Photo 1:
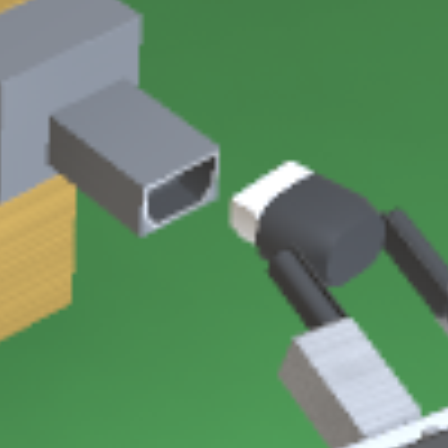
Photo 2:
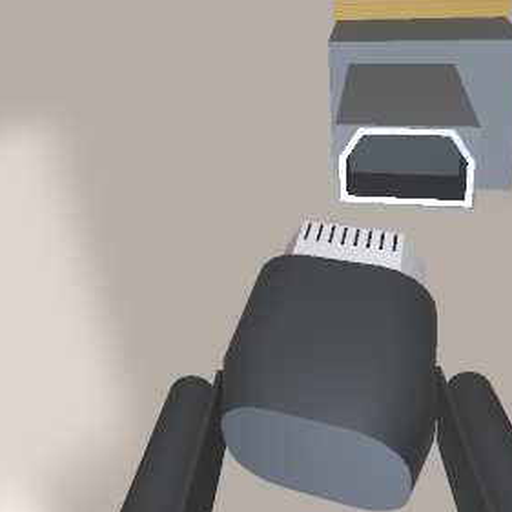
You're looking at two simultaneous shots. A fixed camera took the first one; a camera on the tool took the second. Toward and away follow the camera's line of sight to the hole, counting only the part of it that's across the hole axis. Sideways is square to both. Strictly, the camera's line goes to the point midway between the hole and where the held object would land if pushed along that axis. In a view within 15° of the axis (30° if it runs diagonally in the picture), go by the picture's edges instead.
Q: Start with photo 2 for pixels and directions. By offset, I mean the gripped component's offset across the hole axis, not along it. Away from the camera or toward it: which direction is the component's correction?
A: Toward the camera.
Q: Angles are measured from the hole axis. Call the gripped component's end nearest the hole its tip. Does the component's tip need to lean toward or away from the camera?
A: It needs to lean away from the camera.
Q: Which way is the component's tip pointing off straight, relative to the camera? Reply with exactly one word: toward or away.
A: toward
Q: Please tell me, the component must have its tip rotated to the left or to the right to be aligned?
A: To the left.
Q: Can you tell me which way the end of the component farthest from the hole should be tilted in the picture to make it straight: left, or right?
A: Right
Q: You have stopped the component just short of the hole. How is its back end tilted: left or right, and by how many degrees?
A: Left, 5.7°
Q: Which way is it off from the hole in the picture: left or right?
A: Left
